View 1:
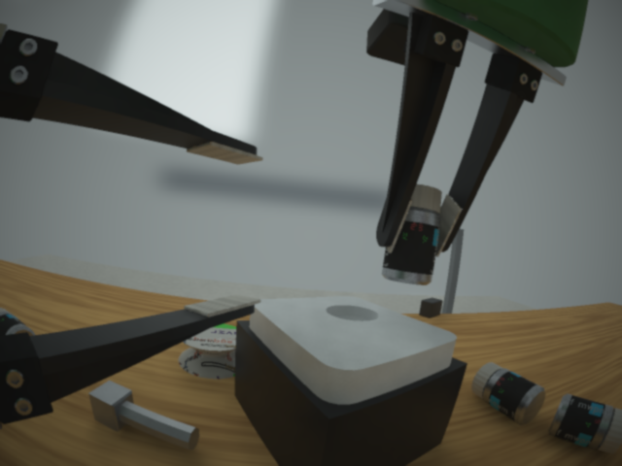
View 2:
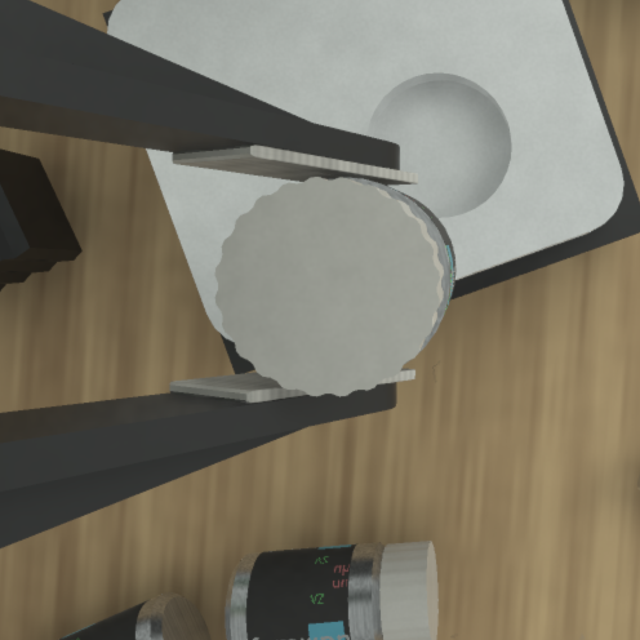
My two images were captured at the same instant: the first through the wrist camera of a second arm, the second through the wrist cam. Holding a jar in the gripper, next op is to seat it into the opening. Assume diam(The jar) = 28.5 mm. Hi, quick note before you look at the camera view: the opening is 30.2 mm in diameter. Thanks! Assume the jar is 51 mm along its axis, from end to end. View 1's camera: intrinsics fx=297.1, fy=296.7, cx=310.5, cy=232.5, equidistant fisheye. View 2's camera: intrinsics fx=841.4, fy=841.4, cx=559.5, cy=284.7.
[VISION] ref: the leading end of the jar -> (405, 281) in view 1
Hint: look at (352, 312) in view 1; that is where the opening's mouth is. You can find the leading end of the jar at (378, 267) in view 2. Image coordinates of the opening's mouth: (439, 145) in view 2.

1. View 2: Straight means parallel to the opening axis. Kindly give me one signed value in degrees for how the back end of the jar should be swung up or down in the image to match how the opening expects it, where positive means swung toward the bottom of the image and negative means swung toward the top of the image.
-4°

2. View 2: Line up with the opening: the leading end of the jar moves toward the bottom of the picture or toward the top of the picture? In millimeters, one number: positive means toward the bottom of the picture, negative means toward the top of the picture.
-26

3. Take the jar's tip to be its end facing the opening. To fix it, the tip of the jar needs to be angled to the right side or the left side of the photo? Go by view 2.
It needs to be angled to the right side.

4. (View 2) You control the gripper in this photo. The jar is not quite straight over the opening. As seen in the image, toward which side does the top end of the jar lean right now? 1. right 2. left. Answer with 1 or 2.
1
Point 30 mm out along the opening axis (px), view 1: (359, 259)
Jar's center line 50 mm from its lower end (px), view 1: (418, 192)
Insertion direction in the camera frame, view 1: [-0.10, 0.99, 0.03]
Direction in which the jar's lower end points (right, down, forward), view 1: [-0.15, 0.99, -0.03]
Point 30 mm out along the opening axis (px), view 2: (423, 118)
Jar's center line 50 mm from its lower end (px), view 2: (330, 286)
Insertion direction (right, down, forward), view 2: [-0.05, -0.01, 1.00]
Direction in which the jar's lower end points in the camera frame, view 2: [-0.10, -0.07, 0.99]
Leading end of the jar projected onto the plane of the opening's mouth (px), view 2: (394, 268)
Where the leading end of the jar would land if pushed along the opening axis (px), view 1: (400, 317)
